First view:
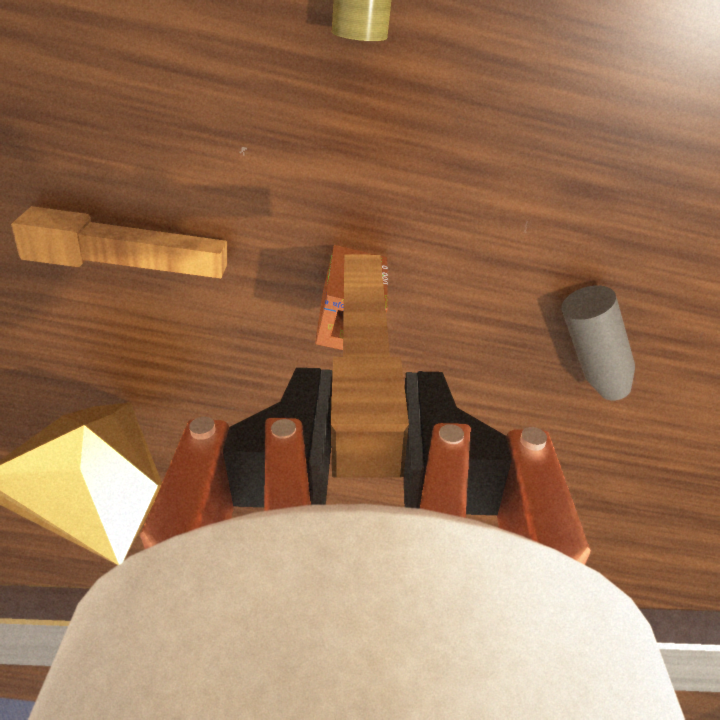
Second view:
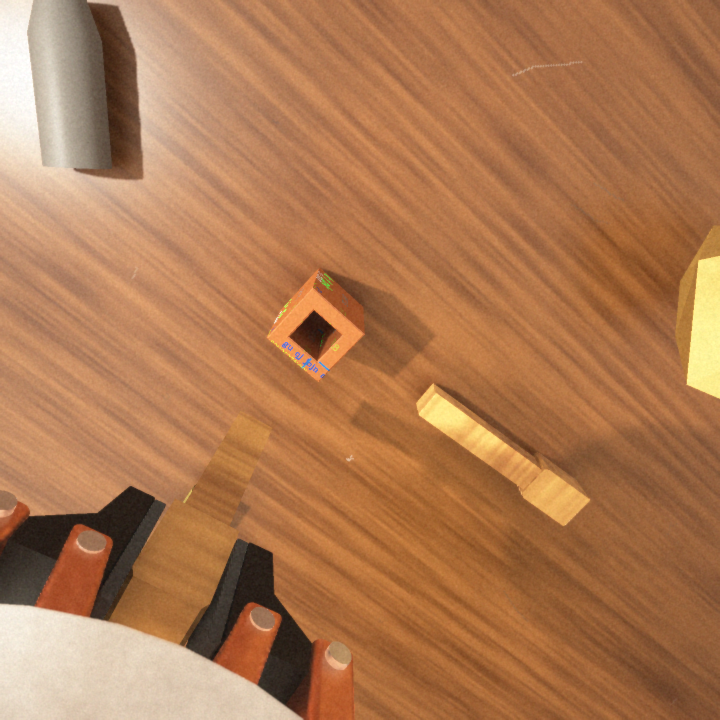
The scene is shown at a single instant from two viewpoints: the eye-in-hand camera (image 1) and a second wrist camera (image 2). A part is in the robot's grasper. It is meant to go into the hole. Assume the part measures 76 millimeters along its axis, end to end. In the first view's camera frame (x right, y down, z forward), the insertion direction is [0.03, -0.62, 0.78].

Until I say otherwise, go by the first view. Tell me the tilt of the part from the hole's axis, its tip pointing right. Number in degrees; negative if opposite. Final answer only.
-3
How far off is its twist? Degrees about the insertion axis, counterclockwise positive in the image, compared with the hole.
+13
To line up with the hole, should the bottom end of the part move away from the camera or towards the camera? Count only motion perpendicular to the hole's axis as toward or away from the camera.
Away
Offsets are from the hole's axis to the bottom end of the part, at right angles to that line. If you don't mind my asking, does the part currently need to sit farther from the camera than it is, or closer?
farther
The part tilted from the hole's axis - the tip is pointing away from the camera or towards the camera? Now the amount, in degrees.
1 deg away
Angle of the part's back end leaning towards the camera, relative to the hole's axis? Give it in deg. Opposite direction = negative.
1
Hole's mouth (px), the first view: [350, 327]
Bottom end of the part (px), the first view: [362, 270]
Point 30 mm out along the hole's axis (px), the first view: [346, 382]
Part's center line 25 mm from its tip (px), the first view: [363, 315]
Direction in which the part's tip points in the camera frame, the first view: [-0.02, -0.60, 0.80]
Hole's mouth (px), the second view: [315, 336]
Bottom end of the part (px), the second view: [248, 432]
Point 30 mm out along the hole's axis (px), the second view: [308, 368]
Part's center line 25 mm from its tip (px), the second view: [227, 474]
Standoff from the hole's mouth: 15 mm
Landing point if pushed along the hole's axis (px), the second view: [256, 412]
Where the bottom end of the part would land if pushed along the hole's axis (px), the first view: [363, 246]
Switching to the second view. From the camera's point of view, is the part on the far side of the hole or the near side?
The far side
